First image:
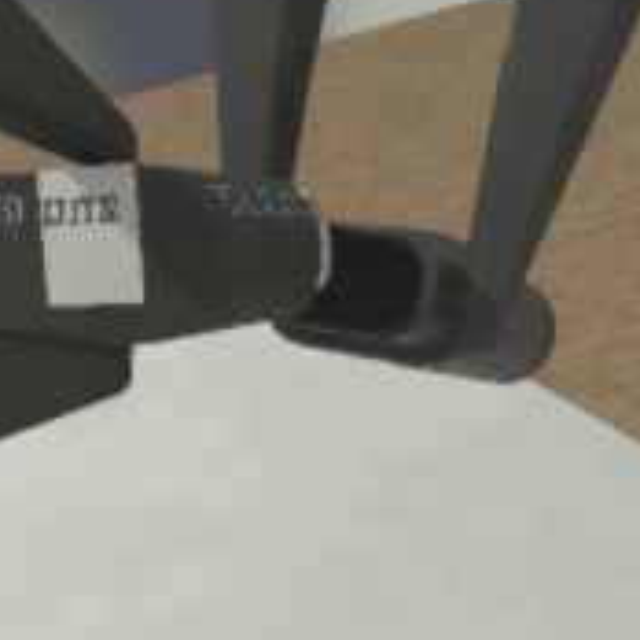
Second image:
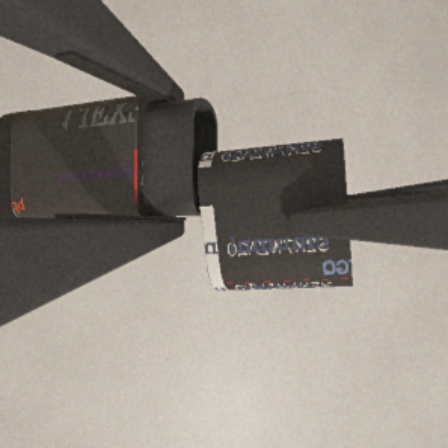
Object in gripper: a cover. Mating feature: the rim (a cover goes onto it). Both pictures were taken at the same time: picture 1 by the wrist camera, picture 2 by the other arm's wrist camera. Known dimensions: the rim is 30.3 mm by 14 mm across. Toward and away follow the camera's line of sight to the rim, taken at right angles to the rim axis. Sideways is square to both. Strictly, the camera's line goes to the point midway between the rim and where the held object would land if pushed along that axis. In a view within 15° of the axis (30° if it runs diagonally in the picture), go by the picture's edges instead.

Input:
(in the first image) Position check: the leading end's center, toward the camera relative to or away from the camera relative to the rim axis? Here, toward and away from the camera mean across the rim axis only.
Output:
Away
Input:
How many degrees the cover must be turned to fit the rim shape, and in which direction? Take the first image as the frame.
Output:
9° clockwise
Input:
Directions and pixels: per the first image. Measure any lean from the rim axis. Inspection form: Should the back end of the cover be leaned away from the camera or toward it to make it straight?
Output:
The back end should be leaned 6° away from the camera.
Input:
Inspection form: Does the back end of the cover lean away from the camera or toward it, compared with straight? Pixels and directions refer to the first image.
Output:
The back end leans 6° toward the camera.
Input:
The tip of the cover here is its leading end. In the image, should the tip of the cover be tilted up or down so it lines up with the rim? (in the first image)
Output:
down
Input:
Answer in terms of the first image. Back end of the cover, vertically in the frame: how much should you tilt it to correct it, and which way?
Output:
9°, up
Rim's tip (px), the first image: x=328, y=275
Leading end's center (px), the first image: x=212, y=253
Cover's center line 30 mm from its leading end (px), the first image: x=87, y=257
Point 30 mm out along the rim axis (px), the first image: x=217, y=234
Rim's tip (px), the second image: x=205, y=157
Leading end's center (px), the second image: x=213, y=222
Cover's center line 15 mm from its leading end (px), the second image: x=271, y=218
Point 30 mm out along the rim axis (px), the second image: x=320, y=149
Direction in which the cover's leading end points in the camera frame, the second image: [-0.98, 0.07, 0.21]
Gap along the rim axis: 2.6 mm
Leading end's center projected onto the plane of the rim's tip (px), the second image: x=204, y=222
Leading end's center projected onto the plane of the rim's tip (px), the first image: x=221, y=256
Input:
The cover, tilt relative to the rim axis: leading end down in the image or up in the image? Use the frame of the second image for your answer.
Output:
Down
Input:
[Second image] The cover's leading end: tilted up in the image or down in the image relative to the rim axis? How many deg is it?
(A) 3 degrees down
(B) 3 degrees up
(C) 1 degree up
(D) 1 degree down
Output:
A
